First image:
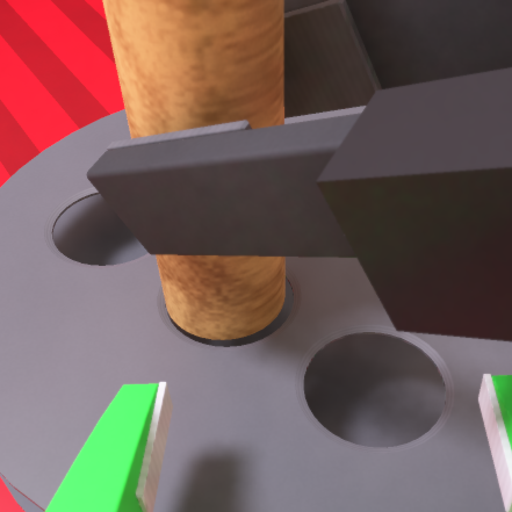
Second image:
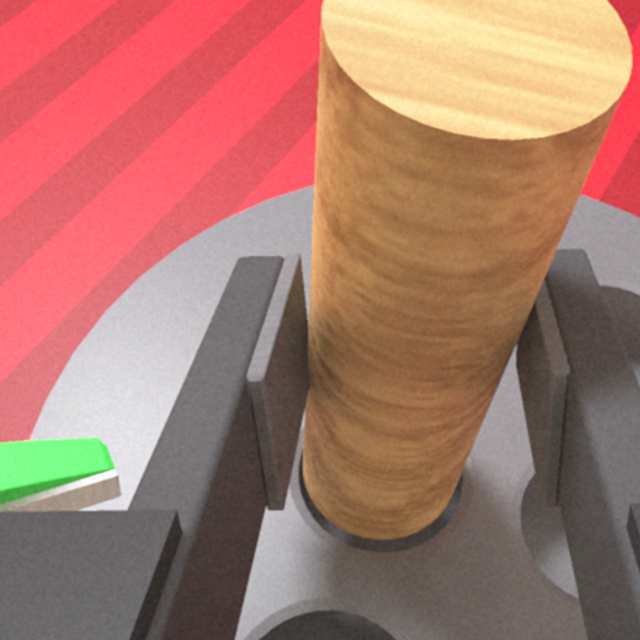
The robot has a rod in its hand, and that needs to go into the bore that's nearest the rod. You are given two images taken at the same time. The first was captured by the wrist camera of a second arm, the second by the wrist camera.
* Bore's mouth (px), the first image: (229, 295)
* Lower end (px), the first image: (225, 294)
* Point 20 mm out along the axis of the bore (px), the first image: (224, 238)
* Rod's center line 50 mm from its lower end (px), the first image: (208, 128)
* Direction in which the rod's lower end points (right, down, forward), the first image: [-0.02, 0.64, 0.77]
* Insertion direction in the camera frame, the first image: [-0.02, 0.63, 0.77]
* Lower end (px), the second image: (380, 466)
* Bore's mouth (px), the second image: (381, 471)
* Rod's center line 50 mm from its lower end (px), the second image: (411, 328)
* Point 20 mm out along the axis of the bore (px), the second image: (392, 426)
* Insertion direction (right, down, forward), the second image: [-0.12, 0.51, 0.85]
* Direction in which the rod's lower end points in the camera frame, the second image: [-0.12, 0.51, 0.85]
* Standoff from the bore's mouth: 0.2 mm
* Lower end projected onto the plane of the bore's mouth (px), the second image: (380, 466)
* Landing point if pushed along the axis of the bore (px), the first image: (225, 295)

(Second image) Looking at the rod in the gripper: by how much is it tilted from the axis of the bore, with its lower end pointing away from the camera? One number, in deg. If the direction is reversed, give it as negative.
-0.1

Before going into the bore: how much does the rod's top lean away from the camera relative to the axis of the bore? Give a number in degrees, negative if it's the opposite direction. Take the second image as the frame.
0.1

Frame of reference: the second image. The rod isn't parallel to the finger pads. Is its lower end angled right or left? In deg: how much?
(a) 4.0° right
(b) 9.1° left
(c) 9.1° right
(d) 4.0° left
b

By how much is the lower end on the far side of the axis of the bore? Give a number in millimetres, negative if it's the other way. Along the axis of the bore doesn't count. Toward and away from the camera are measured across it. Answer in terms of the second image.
1.0

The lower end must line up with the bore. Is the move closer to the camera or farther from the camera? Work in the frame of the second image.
Closer

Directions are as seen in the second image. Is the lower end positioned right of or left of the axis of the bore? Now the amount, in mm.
Left, 0.6 mm

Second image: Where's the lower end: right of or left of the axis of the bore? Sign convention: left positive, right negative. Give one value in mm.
0.6

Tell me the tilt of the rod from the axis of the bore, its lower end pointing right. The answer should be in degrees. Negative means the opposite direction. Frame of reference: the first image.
0.0

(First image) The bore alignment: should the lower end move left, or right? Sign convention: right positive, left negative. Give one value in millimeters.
1.1

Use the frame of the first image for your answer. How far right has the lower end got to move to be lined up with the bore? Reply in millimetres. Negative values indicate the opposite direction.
1.1
